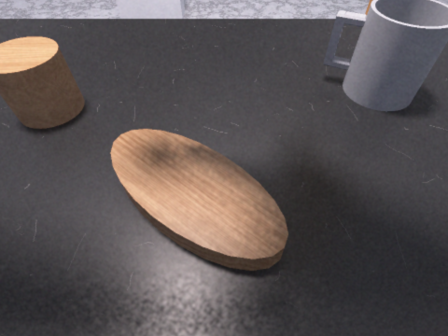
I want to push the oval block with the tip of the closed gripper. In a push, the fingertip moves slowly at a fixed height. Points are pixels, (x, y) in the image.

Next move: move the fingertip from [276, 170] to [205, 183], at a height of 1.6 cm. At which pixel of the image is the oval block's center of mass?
[191, 190]

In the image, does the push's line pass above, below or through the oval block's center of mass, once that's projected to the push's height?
Through it

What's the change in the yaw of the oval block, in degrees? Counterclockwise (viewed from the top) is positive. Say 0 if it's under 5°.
0
